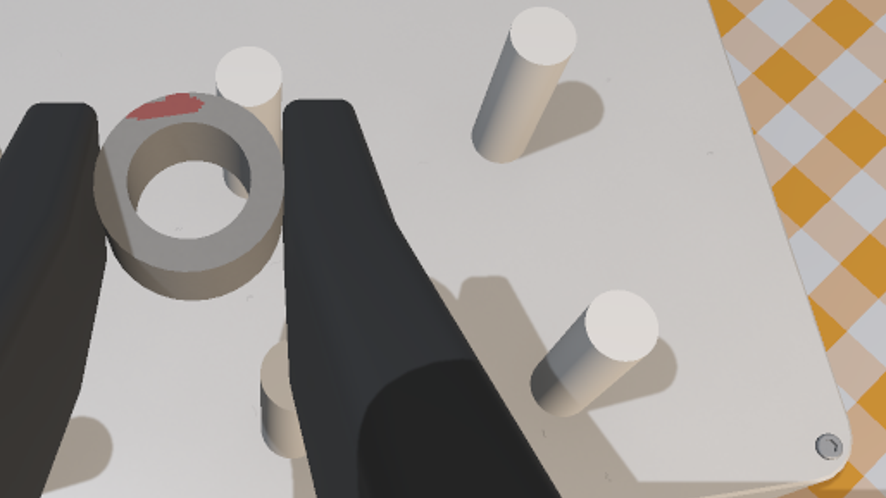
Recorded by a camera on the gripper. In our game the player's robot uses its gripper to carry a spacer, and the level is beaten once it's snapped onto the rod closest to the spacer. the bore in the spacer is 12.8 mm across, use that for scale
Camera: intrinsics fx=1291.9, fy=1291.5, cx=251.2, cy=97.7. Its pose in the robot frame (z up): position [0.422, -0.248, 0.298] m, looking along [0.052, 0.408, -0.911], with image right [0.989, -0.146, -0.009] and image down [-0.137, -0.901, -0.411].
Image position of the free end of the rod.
(297, 374)
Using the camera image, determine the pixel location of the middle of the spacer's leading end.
(194, 214)
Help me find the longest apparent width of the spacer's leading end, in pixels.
178 px
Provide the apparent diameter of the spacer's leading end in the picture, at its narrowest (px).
167 px
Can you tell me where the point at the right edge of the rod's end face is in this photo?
(334, 374)
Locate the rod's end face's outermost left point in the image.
(260, 374)
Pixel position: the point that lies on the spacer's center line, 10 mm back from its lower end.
(189, 183)
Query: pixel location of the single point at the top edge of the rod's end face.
(296, 337)
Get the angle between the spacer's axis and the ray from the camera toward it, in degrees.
19 deg
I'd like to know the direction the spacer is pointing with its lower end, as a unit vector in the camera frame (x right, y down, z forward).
[0.01, 0.41, 0.91]
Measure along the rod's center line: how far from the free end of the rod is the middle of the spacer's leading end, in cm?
Hard to tell when looking along the axis: probably 4.10 to 6.10 cm. A side view would settle it.
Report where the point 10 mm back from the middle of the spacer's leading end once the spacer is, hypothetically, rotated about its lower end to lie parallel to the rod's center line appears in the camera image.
(189, 183)
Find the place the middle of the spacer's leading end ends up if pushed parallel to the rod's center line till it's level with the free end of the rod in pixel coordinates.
(211, 330)
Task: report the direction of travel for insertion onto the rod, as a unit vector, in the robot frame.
[0.00, 0.00, -1.00]
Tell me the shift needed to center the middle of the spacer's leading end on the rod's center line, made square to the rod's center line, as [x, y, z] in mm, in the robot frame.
[11.4, -8.2, 0.0]
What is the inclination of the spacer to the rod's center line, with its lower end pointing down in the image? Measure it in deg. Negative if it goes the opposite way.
0
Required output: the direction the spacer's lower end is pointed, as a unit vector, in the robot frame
[0.00, 0.00, -1.00]
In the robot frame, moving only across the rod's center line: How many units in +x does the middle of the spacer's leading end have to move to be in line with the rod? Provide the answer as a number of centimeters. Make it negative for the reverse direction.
1.14
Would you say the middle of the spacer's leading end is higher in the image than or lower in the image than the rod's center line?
higher
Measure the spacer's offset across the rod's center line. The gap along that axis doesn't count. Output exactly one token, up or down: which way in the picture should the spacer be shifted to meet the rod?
down
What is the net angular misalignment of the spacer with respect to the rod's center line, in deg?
0 deg
